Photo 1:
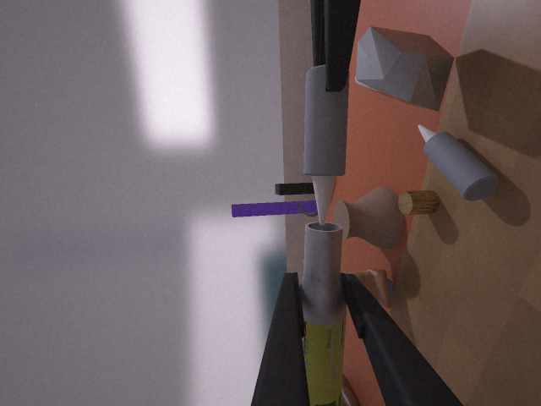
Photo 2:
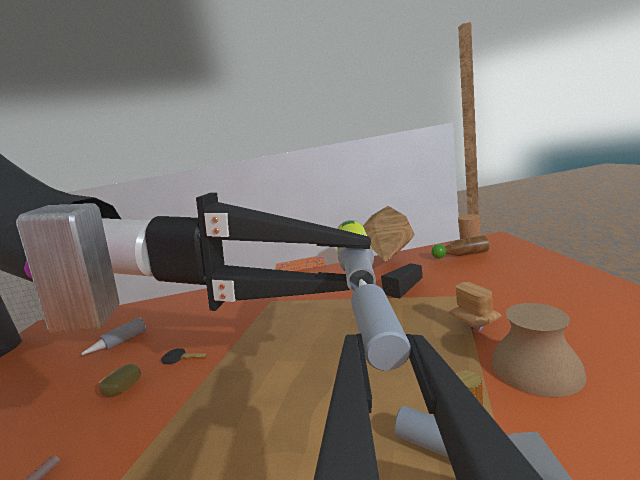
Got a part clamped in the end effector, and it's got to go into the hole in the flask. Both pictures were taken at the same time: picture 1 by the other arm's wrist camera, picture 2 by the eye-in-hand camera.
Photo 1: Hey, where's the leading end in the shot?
(322, 224)
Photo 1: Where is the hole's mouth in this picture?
(323, 226)
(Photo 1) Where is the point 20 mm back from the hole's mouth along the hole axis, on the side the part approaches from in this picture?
(325, 185)
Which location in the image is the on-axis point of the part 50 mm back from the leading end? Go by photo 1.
(325, 117)
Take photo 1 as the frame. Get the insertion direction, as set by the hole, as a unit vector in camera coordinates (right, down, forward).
[-0.01, 0.98, 0.18]
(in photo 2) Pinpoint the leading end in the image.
(361, 280)
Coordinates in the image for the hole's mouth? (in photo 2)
(361, 281)
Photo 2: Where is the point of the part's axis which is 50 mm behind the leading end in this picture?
(378, 325)
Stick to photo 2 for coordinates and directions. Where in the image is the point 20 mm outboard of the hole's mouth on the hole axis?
(364, 296)
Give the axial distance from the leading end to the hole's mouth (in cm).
0.1 cm
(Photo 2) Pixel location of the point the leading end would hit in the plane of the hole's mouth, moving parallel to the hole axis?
(361, 280)
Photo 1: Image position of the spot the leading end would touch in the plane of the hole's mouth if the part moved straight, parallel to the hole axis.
(322, 226)
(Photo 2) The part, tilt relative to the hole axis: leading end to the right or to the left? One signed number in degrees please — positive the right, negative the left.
-4
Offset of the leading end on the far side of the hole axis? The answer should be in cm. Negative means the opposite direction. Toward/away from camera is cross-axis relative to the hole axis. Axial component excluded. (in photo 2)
-0.1
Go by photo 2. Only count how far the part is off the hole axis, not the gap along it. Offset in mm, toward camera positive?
1 mm
